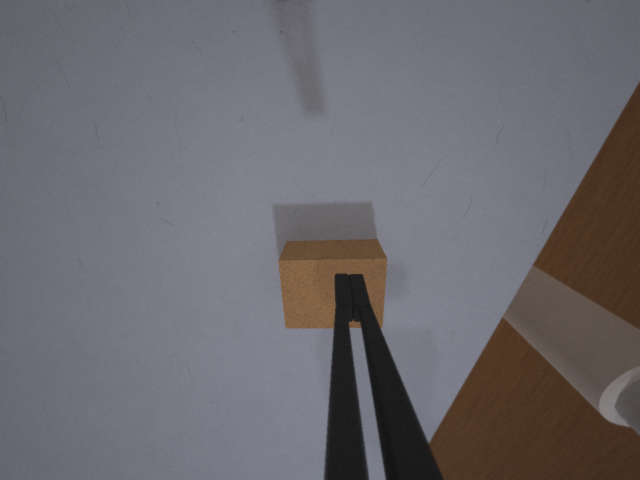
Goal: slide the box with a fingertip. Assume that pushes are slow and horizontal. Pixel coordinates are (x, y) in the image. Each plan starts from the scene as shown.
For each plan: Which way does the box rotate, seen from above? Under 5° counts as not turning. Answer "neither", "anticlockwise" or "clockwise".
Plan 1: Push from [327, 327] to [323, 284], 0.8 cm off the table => clockwise
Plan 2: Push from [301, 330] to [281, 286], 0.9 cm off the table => clockwise
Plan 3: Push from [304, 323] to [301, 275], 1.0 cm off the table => clockwise
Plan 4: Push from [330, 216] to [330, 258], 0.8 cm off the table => neither
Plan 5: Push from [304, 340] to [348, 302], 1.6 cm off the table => anticlockwise
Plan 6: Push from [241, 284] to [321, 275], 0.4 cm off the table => neither
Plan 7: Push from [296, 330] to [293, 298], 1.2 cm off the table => clockwise
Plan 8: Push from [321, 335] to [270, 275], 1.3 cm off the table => clockwise
